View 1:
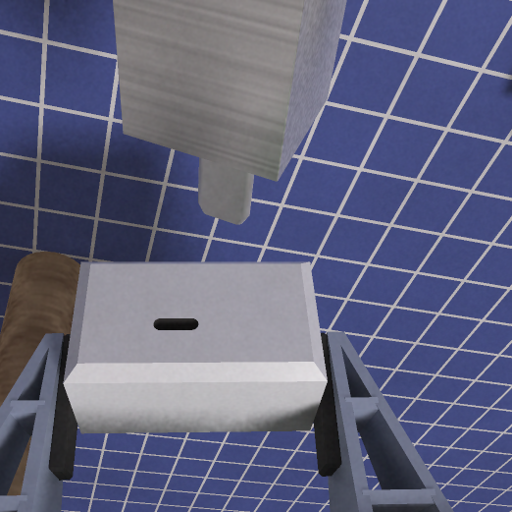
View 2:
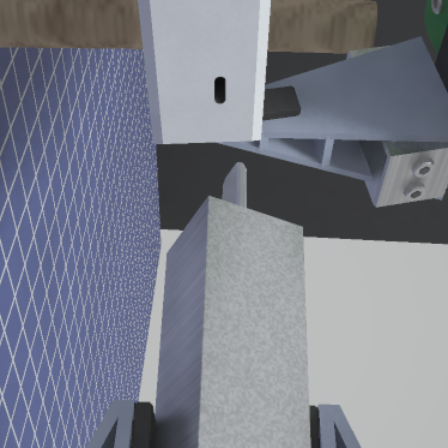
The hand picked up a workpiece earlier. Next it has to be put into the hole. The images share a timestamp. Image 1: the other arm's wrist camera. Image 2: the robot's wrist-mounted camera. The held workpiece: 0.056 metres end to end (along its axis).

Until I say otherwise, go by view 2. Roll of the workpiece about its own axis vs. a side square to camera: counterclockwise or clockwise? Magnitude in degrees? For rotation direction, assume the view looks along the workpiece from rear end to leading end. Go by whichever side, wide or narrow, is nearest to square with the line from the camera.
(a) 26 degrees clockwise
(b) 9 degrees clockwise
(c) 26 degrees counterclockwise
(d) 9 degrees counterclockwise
a

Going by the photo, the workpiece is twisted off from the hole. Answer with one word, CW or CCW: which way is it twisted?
CW

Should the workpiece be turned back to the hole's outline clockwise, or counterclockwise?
counterclockwise

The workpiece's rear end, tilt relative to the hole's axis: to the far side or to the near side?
near side

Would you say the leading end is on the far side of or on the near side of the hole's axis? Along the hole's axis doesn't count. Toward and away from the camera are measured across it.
near side

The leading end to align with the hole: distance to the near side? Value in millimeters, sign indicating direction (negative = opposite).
-6

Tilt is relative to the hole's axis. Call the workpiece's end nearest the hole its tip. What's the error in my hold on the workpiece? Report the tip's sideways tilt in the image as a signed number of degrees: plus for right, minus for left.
5°

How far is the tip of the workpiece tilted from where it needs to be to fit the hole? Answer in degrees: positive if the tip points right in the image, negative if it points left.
+5°

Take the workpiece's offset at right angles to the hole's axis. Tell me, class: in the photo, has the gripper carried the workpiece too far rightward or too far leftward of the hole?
It has carried it too far rightward.

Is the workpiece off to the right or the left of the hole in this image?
The right

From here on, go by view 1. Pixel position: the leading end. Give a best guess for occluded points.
(223, 215)

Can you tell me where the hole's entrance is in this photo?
(176, 324)

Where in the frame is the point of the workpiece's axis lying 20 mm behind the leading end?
(234, 51)

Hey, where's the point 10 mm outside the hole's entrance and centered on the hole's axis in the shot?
(174, 282)

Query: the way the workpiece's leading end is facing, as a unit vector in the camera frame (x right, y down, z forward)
[-0.05, 0.68, 0.73]

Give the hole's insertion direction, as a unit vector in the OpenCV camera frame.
[-0.03, 0.62, 0.78]

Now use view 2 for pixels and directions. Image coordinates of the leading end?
(234, 172)

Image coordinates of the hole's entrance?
(220, 90)

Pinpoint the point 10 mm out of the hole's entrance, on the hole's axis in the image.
(223, 132)

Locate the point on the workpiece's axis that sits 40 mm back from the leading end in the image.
(229, 405)

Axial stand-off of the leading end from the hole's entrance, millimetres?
24 mm

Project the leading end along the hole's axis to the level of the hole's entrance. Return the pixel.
(225, 64)

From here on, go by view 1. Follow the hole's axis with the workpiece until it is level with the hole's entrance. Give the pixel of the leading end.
(217, 329)
